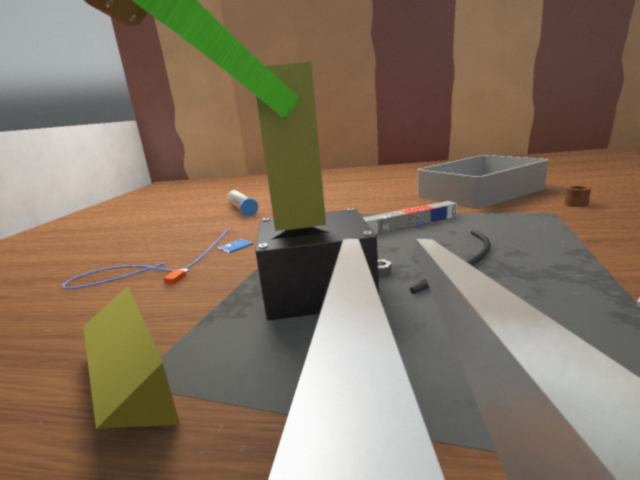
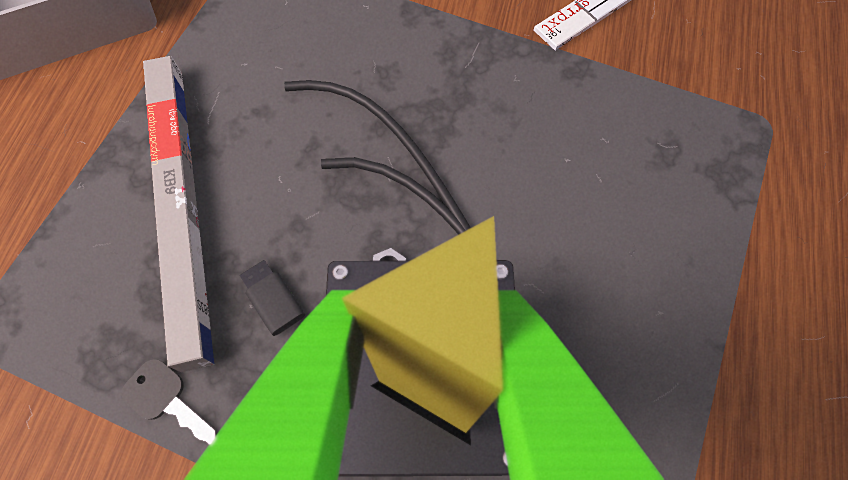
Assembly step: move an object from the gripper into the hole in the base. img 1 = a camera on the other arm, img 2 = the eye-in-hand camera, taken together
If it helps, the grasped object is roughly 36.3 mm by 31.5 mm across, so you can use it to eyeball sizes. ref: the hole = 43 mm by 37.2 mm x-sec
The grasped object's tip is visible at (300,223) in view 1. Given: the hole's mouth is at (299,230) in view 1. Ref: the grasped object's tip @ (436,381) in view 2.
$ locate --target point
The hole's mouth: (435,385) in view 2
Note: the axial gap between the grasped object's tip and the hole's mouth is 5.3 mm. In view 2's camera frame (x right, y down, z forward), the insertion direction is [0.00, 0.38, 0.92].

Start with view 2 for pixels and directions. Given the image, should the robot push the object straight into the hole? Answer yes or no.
Yes. It's lined up and straight, so push it straight in.
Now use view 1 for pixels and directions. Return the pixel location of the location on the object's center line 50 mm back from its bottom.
(291,154)
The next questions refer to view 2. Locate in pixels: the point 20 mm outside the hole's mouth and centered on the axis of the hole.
(437,376)
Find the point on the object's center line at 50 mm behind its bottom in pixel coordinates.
(439,353)
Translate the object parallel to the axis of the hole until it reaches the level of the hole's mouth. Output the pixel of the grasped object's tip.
(435,383)
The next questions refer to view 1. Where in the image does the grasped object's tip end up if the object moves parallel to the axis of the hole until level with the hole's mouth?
(300,230)
